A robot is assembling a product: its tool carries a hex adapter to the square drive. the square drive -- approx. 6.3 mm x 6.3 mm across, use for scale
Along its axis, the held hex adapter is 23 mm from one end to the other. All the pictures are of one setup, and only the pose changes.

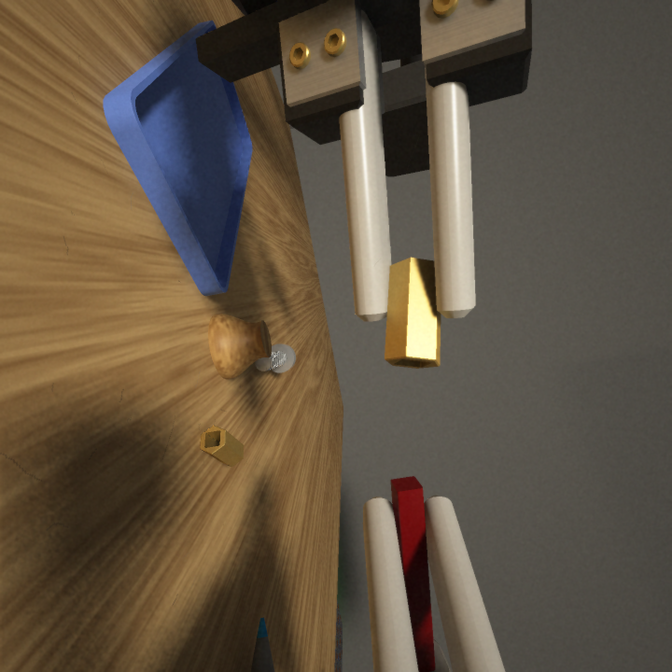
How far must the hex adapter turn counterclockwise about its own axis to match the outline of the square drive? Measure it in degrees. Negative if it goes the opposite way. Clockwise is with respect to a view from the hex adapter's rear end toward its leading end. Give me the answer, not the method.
0
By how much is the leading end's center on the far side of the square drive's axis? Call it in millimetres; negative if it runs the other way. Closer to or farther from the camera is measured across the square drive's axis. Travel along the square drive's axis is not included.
-4.3
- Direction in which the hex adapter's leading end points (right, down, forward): [-0.09, 0.96, -0.25]
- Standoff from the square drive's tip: 30.1 mm

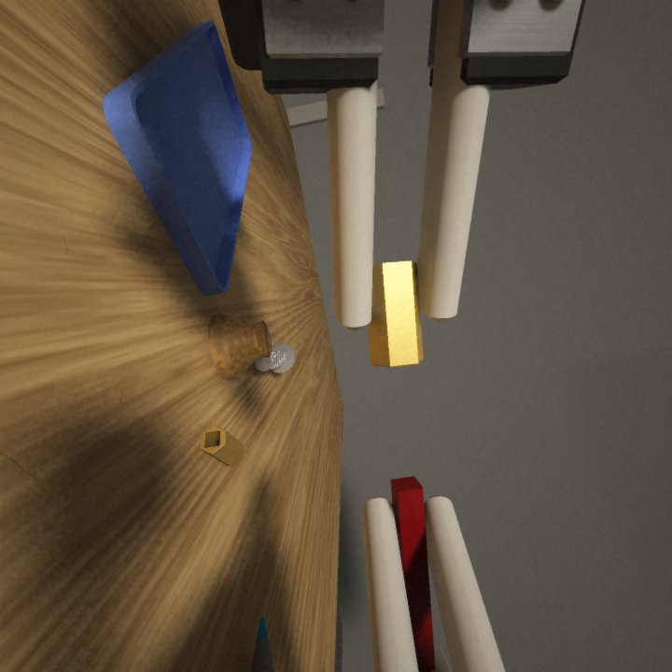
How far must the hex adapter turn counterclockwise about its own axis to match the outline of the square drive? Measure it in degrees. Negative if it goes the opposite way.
0
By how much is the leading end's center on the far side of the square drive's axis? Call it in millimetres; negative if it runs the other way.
0.0
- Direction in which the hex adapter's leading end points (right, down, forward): [0.09, 0.99, 0.09]
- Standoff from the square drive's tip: 29.8 mm

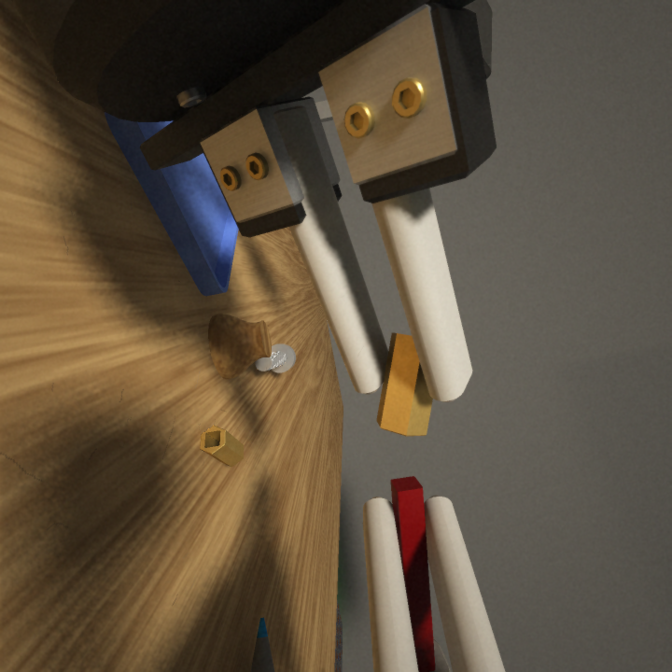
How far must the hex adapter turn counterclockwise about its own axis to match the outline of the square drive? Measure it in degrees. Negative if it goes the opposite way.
35
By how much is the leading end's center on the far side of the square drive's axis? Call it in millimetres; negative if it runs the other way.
1.5
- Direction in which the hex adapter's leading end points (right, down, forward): [-0.17, 0.99, 0.03]
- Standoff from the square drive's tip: 13.2 mm

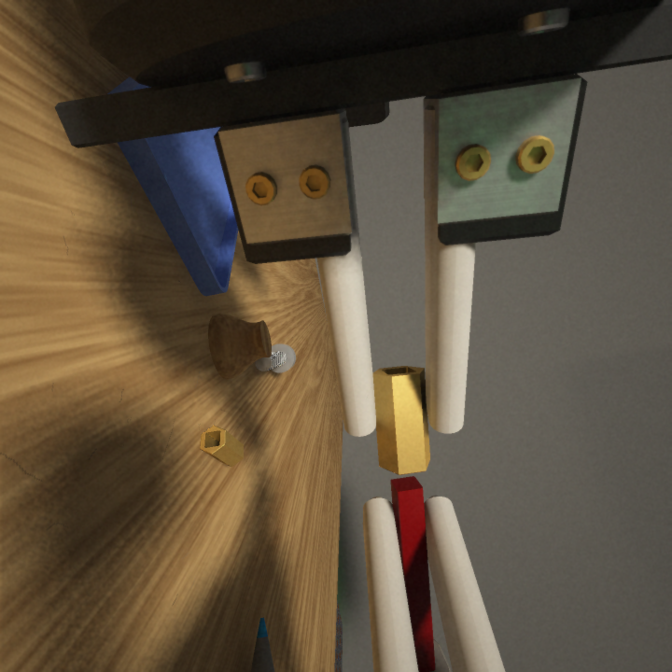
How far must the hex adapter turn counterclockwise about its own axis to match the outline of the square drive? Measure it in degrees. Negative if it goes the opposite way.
0
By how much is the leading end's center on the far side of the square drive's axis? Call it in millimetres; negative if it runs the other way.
-0.1
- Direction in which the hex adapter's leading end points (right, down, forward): [0.08, 0.99, 0.09]
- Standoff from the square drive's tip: 5.1 mm

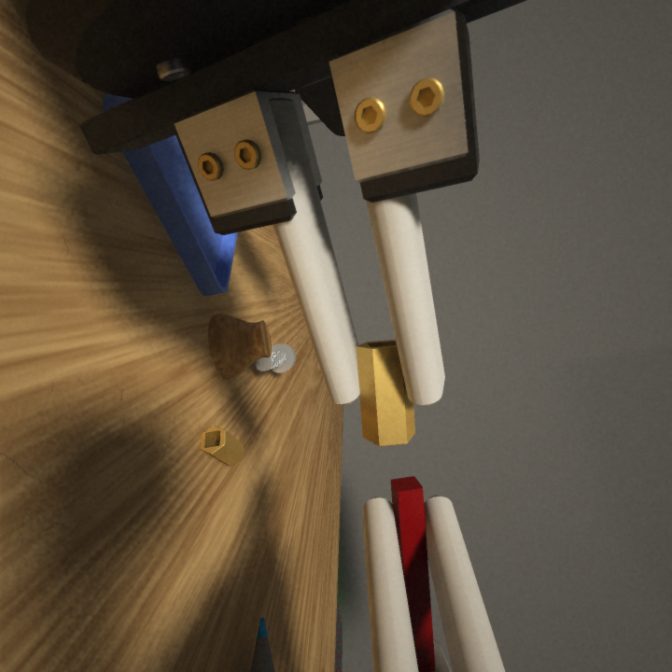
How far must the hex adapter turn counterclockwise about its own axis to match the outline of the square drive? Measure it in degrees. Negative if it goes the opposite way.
6
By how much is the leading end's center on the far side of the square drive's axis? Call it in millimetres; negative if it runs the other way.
0.7
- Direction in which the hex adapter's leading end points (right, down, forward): [0.08, 0.99, 0.13]
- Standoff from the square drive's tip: 11.7 mm

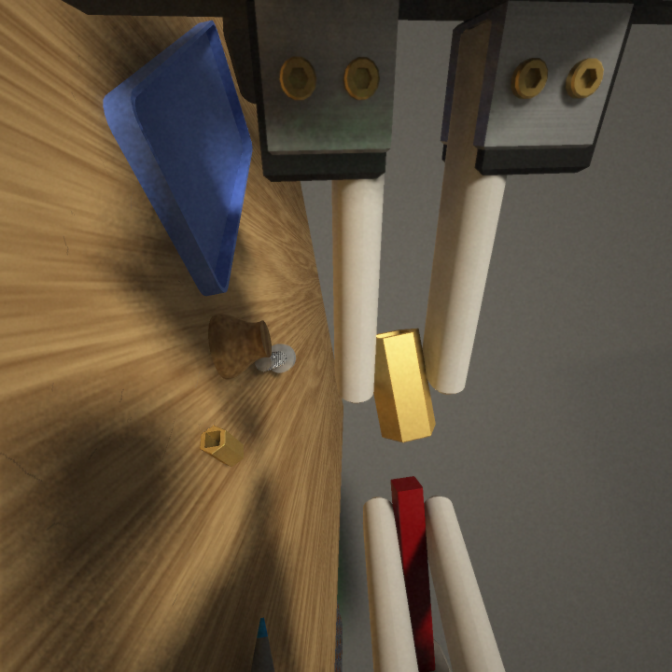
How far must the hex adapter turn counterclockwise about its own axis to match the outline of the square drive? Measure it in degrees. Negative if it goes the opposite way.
1
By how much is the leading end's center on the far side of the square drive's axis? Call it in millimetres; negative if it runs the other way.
-4.1
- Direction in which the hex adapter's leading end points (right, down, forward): [0.19, 0.98, 0.09]
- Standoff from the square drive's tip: 14.5 mm

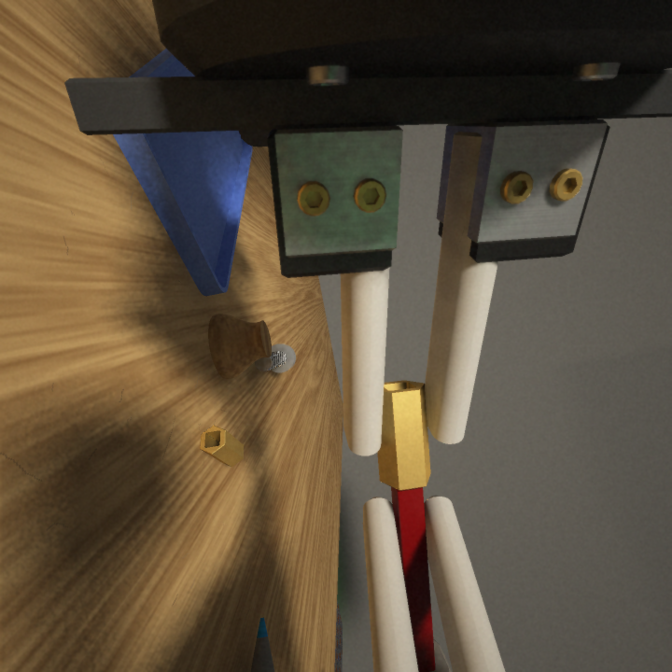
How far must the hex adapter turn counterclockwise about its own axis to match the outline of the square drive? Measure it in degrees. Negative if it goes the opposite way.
0
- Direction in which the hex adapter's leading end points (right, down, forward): [0.09, 0.99, 0.09]
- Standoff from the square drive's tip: 1.3 mm
